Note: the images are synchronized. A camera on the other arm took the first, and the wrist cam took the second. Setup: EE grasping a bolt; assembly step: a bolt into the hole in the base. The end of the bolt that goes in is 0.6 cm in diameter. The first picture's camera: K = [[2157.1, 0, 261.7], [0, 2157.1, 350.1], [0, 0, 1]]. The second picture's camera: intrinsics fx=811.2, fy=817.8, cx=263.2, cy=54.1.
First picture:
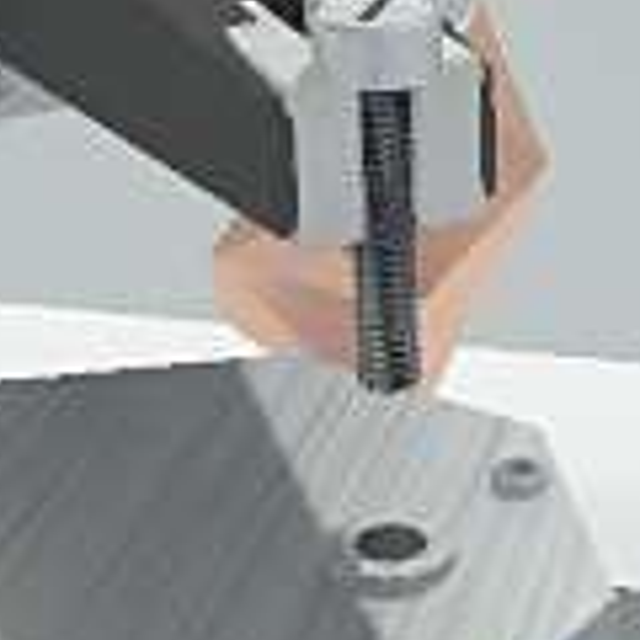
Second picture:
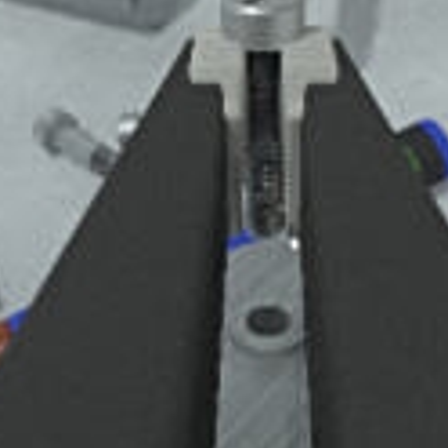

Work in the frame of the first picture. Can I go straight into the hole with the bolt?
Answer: Not yet. Move the bolt 0.6 mm to the left. Then push it straight in.
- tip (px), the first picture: [390, 383]
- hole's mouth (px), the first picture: [390, 542]
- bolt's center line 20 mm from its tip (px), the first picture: [382, 182]
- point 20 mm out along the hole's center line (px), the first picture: [382, 356]
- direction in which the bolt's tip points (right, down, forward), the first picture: [0.06, 0.90, 0.43]
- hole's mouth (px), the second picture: [268, 321]
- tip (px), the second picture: [264, 228]
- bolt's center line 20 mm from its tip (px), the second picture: [263, 106]
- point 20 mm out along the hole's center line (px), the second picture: [268, 211]
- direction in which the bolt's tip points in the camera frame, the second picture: [0.00, 0.93, 0.38]
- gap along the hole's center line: 17.1 mm
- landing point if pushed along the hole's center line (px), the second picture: [264, 321]
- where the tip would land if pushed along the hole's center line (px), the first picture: [396, 541]
